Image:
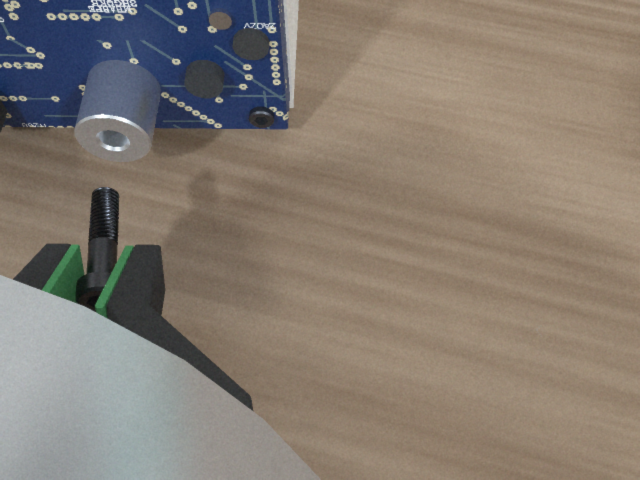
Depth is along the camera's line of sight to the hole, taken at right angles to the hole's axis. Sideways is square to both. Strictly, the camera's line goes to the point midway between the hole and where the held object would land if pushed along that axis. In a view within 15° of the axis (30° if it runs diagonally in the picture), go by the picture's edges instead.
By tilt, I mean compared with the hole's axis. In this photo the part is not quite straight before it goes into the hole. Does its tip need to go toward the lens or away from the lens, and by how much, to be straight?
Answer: Toward the lens, 8°

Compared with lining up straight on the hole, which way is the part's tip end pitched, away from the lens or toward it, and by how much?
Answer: Away from the lens, 8°

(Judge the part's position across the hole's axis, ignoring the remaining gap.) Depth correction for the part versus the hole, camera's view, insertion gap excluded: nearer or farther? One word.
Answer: farther

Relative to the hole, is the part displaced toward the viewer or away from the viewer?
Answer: Toward the viewer

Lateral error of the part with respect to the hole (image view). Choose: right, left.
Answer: Right

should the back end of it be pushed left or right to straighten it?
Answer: left

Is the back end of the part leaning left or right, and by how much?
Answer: Right, 7°

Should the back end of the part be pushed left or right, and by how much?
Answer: Left, 7°
